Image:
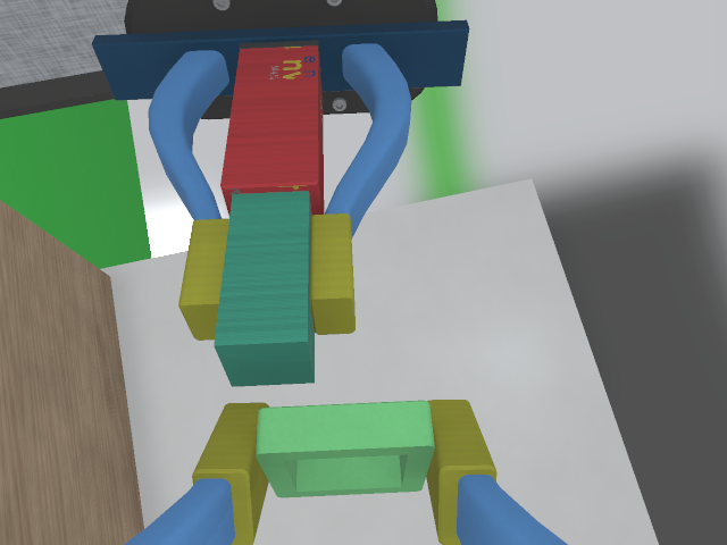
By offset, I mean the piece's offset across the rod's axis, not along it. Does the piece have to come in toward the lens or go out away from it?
in

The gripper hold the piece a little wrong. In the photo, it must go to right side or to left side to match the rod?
Left side

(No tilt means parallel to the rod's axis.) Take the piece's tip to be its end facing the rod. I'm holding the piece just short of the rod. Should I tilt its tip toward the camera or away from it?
Away from the camera.
